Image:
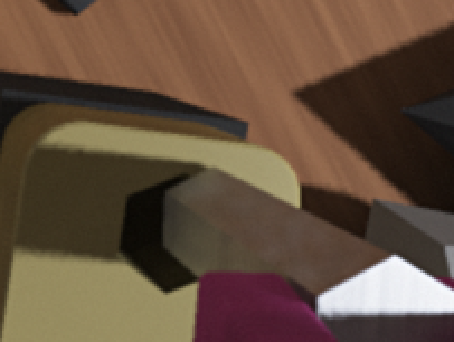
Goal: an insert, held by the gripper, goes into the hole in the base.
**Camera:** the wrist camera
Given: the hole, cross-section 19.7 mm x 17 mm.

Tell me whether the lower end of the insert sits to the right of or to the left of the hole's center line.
Right
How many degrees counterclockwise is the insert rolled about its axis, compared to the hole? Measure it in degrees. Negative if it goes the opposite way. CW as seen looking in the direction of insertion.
6
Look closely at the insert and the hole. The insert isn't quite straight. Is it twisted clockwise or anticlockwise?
anticlockwise
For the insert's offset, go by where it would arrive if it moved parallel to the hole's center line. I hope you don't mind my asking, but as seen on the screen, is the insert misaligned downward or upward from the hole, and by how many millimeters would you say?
Upward, 2.6 mm
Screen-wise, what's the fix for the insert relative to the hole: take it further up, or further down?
Take it further down on the screen.
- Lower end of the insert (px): (210, 219)
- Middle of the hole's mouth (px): (175, 233)
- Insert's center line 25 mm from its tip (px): (268, 258)
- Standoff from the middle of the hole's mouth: 1.6 mm
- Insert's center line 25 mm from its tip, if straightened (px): (267, 258)
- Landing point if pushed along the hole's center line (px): (207, 217)
